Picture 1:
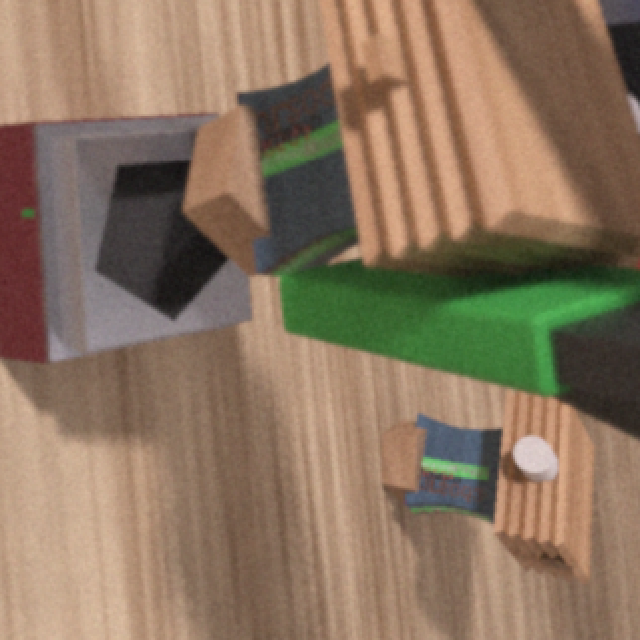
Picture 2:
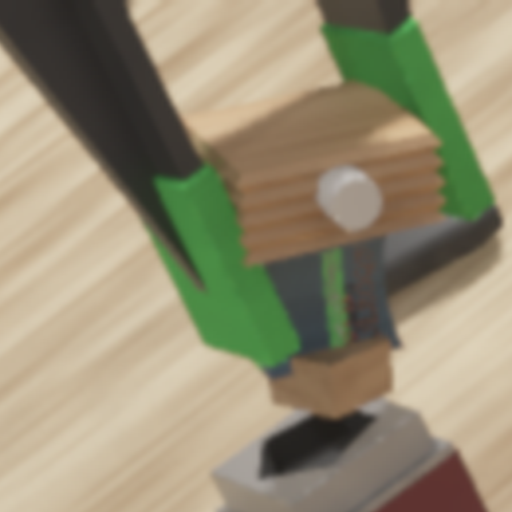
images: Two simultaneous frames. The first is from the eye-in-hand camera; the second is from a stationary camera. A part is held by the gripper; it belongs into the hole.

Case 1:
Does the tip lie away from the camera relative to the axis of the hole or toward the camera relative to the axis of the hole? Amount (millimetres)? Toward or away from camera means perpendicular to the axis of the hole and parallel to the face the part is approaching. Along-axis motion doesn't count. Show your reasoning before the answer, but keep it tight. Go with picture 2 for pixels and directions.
Picture 2: tip at (331, 391), hole at (312, 440)
Picture 1: tip at (237, 197), hole at (167, 232)
Let g be the gap along the axis, d the offset away from picture 2's camera, and s the offset to the right in picture 2
s ≈ 6.7 mm
In picture 2 it looks 6.0 mm out along the axis: 0.91 g + 0.42 d = 6.0
In picture 1 it looks 9.1 mm out along the axis: 0.52 g - 0.84 d + 0.16 s = 9.1
Solving: g = 8.6 mm, d = -4.3 mm
So: 4.3 mm toward
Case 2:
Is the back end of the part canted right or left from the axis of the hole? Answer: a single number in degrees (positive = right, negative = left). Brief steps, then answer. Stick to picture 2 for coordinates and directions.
Tip at (331, 391)
30 mm back along its center line: (314, 223)
If it were straight, that would be at (257, 238)
The difference has a component of 57.7 px right
At about 6.04 px/mm, that's 57.7 / 6.04 = 9.6 mm
Its back end leans asin(9.6 / 30) = 19° that way, so its tip points left
So: 19
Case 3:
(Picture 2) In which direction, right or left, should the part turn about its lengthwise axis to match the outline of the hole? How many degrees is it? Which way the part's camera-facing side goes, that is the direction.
12 deg right
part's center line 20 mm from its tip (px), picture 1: (346, 152)
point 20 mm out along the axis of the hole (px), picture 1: (252, 242)
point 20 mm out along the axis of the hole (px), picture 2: (264, 342)
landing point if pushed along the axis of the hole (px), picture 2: (352, 433)
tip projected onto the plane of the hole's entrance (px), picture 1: (202, 196)
